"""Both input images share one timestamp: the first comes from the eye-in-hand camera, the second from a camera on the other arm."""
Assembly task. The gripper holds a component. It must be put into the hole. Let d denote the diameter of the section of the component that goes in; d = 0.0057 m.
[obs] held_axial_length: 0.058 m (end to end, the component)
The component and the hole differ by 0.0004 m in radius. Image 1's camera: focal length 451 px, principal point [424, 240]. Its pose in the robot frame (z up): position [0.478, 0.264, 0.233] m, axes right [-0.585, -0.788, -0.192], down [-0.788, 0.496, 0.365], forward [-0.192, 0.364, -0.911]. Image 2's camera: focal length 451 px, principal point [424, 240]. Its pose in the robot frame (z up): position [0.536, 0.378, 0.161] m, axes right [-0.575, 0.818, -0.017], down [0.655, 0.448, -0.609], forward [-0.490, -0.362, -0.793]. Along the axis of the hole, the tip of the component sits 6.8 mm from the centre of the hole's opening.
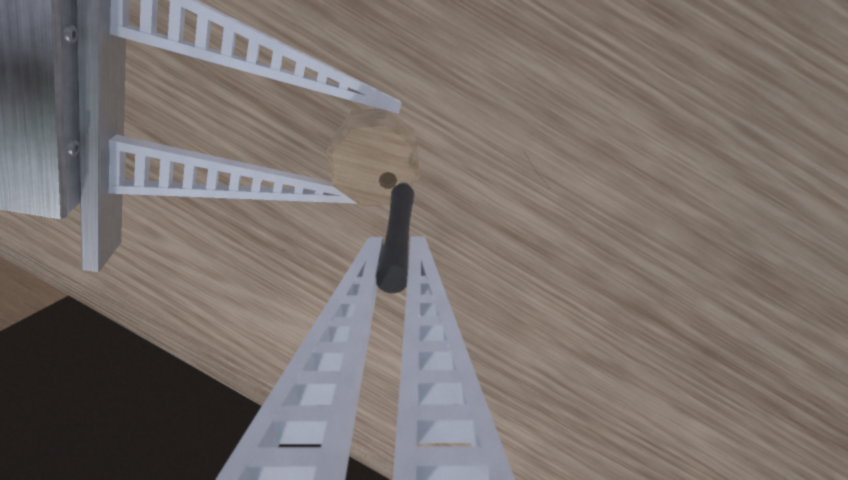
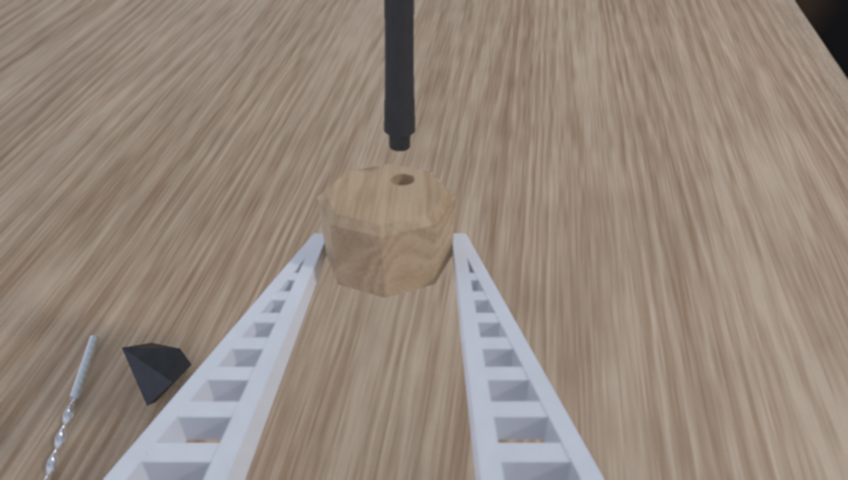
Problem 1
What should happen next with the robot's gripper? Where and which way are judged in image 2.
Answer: Swing the component's tail end 5 degrees to the far side, pivoting on its leading end. Move the component 5.4 mm to the near side. Then slide it straight in.
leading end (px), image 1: [403, 189]
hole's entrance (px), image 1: [388, 180]
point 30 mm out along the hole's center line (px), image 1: [389, 215]
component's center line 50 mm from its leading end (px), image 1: [394, 262]
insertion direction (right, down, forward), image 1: [-0.09, -0.47, 0.88]
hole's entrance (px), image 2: [402, 179]
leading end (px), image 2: [399, 146]
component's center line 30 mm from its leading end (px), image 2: [399, 23]
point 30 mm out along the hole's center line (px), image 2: [398, 58]
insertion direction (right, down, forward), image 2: [0.00, 0.82, 0.58]
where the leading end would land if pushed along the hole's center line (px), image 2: [400, 170]
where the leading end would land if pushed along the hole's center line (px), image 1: [402, 182]
